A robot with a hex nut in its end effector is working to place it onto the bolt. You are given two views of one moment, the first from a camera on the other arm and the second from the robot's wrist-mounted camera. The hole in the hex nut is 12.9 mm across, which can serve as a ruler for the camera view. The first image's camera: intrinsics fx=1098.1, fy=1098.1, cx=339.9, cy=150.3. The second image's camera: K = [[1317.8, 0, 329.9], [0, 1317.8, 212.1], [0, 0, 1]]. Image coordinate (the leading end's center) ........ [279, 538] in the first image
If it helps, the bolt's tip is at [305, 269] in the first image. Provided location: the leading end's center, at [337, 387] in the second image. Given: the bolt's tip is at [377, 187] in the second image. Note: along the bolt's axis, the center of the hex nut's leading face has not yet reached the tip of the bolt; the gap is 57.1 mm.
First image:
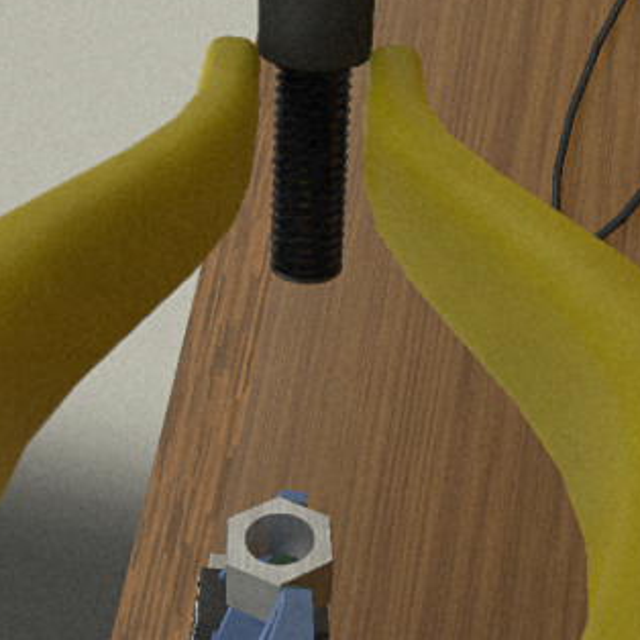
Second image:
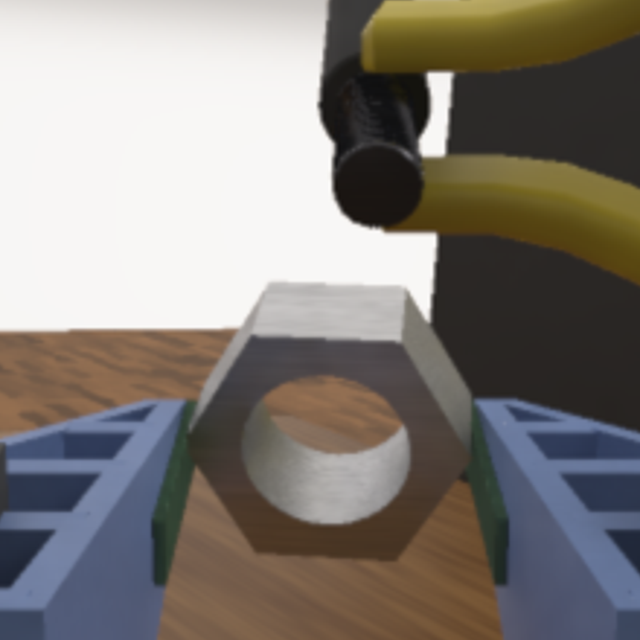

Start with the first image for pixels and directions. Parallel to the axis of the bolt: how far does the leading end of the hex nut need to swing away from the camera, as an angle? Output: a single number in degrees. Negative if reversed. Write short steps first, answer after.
Leading end at [279, 538]
10 mm back along its center line: [278, 579]
If it were straight, that would be at [278, 582]
The difference has a component of 2.9 px further from the camera
At about 3.86 px/mm, that's 2.9 / 3.86 = 0.8 mm
Its tail end leans asin(0.8 / 10) = 5° that way, so its leading end points nearer to the camera
Final answer: 5
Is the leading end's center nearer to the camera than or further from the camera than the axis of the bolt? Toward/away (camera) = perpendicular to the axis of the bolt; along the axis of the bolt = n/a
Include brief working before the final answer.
The first image: leading end at [279, 538], bolt at [305, 269]
The second image: leading end at [337, 387], bolt at [377, 187]
Let g be the gap along the axis, d the offset away from the first image's camera, and s the offset to the right in the first image
s ≈ -2.8 mm
In the first image it looks 49.2 mm out along the axis: 0.89 g - 0.45 d = 49.2
In the second image it looks -4.0 mm across the axis (right is positive): -1.0 d = -4.0
Solving: g = 57.3 mm, d = 4.0 mm
Final answer: Further
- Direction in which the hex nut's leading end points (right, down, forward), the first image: [0.05, -0.91, -0.42]
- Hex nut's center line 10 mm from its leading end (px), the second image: [325, 450]
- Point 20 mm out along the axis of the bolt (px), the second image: [380, 247]
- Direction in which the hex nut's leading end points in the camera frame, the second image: [0.09, -0.36, 0.93]
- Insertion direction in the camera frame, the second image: [0.02, -0.35, 0.94]
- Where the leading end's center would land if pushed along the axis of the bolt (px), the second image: [344, 167]
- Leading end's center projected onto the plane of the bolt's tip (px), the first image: [289, 257]
